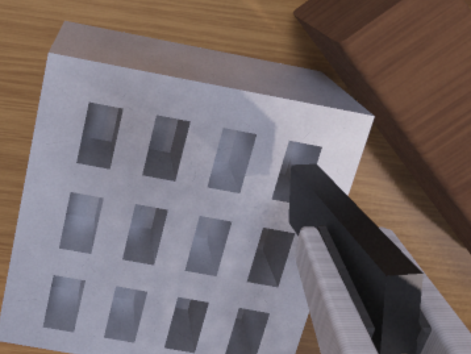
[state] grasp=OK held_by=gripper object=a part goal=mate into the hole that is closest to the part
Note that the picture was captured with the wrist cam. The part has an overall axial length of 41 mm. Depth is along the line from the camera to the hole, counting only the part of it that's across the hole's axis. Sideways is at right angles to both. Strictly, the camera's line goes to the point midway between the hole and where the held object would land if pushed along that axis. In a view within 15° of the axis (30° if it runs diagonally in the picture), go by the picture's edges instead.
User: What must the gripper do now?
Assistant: Tilt the part's back end 5.6 degrees left, pivoting on its tip. Twist it 11.6 degrees clockwise, as seen from its back end. Shift the part 2 mm right and 1 mm farther from the camera. Then guide it straight in.

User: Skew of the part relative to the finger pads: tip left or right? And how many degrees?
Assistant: 4.6 degrees left

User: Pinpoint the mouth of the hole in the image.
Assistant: (296, 173)

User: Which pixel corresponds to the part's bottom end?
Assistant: (302, 193)

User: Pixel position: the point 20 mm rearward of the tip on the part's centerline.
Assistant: (342, 242)

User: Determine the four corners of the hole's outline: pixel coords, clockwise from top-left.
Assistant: (289, 140), (322, 146), (304, 205), (271, 199)

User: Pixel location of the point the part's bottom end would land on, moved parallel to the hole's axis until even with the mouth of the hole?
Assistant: (290, 173)

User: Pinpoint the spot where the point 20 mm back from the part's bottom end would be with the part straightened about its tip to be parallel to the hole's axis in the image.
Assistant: (335, 246)
